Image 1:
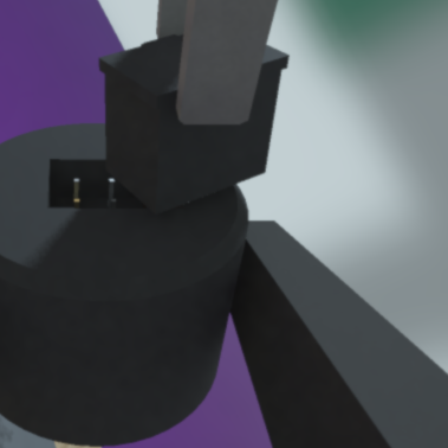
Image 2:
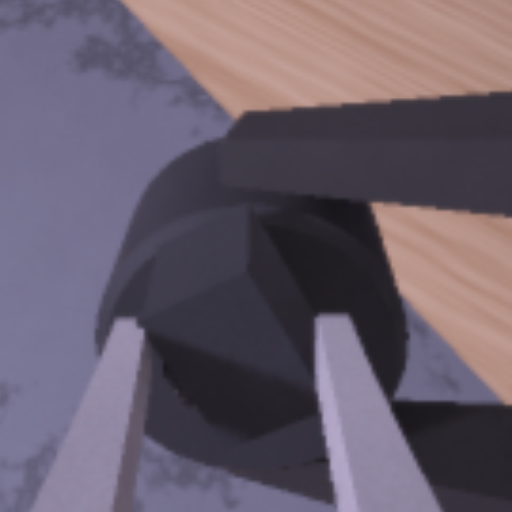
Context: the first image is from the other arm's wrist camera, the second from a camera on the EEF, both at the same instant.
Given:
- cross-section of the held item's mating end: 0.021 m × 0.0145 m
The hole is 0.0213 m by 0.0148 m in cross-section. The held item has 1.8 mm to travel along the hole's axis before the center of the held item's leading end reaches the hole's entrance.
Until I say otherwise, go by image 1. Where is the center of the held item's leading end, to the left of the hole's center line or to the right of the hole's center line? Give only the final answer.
Right
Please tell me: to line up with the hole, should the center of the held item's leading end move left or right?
Left
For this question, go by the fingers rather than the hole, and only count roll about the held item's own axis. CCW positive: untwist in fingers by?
-28°
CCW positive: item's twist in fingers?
+28°
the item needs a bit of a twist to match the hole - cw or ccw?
cw
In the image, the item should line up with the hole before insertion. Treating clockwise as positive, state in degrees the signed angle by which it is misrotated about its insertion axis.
-28°
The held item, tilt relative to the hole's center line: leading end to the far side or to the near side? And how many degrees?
1° to the far side
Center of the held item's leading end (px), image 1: (184, 173)
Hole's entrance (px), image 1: (113, 182)
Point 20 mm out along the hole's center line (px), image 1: (119, 67)
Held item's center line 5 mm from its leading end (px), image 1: (186, 146)
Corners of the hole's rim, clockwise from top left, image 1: (49, 159), (171, 159), (184, 208), (47, 208)
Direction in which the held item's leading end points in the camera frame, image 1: [0.06, 0.79, 0.61]
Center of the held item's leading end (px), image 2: (238, 280)
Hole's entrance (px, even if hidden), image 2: (239, 342)
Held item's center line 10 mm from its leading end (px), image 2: (237, 320)
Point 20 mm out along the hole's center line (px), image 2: (235, 426)
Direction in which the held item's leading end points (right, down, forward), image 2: [0.02, -0.48, 0.88]
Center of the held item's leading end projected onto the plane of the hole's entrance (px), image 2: (238, 274)
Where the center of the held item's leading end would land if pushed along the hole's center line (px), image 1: (183, 182)
